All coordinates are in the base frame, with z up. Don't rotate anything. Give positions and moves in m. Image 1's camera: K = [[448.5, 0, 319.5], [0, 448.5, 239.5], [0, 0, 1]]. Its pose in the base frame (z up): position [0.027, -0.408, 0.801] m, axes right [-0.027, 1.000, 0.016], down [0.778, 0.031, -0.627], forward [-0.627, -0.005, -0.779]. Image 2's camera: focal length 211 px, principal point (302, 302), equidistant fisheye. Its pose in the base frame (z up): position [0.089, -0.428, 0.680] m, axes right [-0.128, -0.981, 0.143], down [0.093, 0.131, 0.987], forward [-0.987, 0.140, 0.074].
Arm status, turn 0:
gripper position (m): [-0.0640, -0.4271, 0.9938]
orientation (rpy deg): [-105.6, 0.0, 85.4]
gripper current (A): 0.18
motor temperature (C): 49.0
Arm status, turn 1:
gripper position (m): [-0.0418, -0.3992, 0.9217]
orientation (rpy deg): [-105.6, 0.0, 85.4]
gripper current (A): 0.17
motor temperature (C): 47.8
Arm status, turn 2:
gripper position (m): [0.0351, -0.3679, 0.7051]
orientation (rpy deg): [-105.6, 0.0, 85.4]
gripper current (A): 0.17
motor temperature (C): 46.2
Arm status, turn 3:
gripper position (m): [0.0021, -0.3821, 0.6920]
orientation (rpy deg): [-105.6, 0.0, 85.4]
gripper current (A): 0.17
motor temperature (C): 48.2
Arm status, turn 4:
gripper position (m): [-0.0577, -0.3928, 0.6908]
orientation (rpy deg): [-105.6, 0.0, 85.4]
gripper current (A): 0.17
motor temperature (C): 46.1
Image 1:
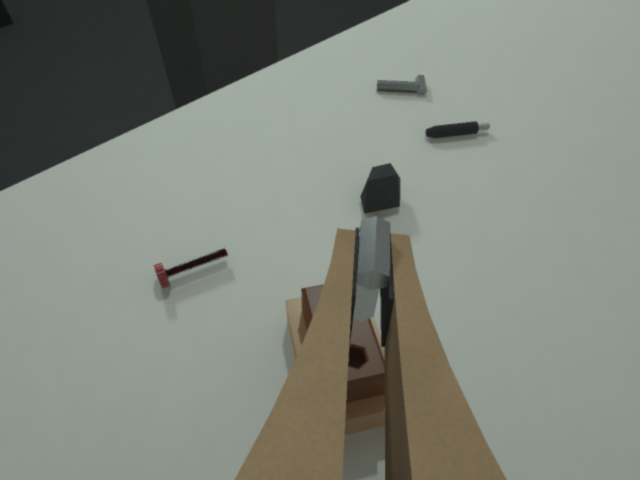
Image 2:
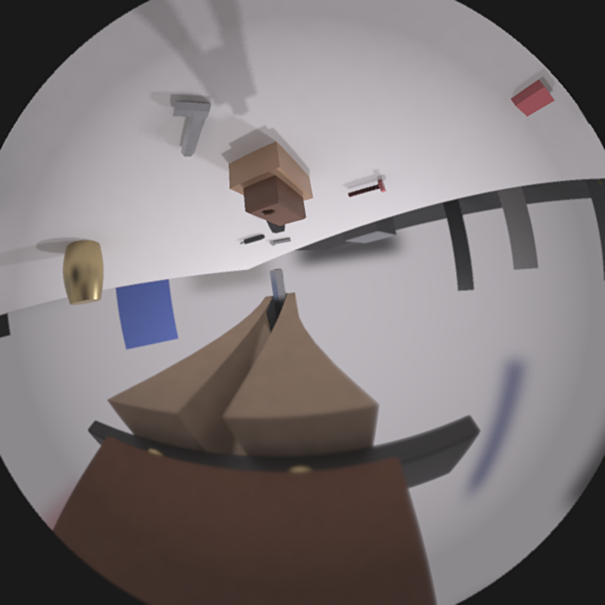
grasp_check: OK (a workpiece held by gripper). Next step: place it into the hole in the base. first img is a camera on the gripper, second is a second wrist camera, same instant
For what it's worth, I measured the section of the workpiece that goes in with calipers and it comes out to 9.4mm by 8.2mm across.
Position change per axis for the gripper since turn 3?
[-0.0598, -0.0107, -0.0012]

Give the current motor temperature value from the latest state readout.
46.1 C
